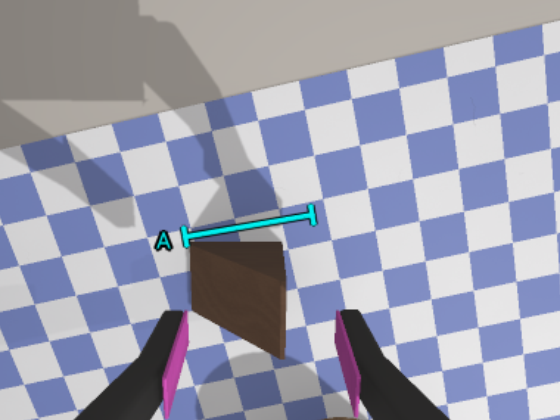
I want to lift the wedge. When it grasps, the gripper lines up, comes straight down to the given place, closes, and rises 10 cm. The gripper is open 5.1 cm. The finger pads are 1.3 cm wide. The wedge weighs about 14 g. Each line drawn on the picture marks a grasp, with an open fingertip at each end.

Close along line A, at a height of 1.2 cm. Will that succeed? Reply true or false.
false
